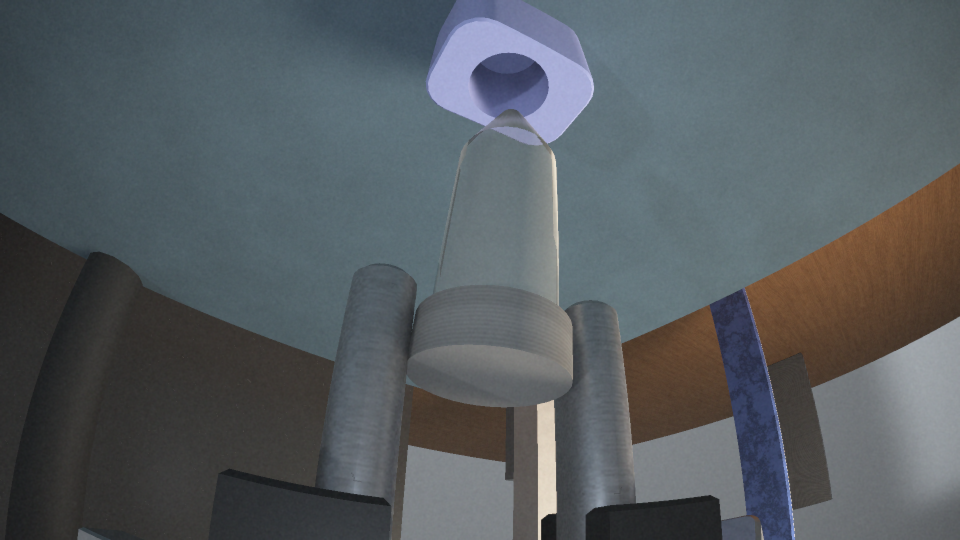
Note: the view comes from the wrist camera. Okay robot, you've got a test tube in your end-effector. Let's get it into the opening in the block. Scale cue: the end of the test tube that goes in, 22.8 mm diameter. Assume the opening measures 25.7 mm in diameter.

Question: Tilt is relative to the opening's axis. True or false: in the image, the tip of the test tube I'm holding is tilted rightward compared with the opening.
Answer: True

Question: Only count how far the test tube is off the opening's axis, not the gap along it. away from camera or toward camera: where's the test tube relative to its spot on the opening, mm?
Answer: toward camera, 5.1 mm

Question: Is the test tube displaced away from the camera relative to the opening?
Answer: No
